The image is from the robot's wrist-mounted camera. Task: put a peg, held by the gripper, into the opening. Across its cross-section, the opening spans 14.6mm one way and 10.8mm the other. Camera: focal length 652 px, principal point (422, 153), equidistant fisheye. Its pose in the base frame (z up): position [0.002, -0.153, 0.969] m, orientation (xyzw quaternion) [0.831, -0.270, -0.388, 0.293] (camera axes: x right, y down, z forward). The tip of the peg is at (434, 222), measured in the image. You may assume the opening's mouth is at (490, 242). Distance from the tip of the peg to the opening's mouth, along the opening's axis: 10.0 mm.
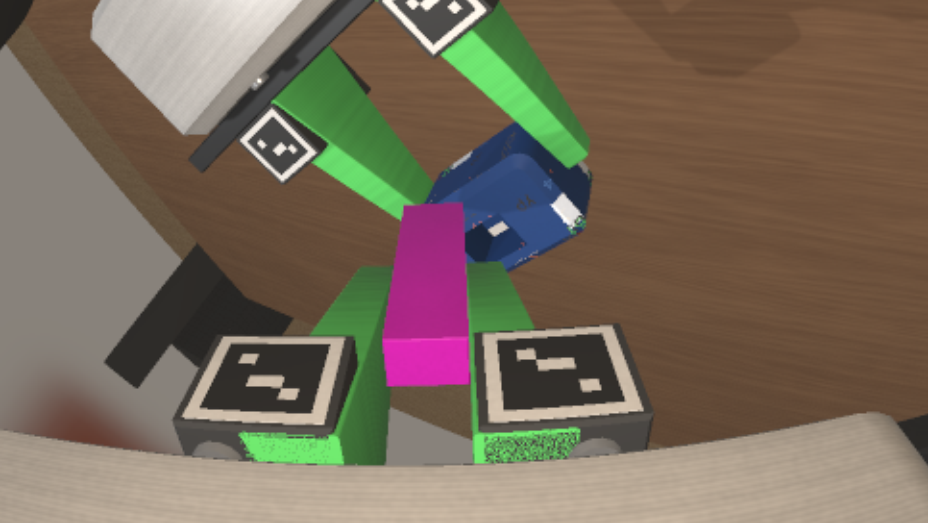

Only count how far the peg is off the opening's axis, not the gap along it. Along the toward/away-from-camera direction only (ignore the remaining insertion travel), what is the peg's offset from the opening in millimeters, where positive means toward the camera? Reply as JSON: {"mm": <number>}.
{"mm": 8}
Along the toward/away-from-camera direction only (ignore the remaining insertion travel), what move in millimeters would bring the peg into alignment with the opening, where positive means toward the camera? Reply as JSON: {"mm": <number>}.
{"mm": -8}
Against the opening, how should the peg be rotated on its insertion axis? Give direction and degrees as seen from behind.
Anticlockwise 39°
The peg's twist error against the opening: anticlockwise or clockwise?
The twist error is clockwise.
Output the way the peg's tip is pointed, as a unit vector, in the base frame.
[-0.67, -0.07, -0.74]
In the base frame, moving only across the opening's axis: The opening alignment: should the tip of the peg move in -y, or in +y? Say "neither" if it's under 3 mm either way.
-y
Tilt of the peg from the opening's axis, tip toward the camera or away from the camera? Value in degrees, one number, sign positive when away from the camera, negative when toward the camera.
17
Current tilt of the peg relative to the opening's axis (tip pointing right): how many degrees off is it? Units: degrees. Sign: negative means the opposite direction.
-11
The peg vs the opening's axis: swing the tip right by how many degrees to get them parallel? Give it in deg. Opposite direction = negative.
11
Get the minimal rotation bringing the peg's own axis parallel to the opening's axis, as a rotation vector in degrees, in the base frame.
[0, -20, 2]
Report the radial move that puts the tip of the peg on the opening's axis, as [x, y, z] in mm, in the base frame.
[1.0, -15.5, 1.0]
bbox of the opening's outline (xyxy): [453, 212, 527, 269]
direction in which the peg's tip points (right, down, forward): [0.04, -0.32, 0.95]
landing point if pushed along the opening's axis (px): (446, 196)
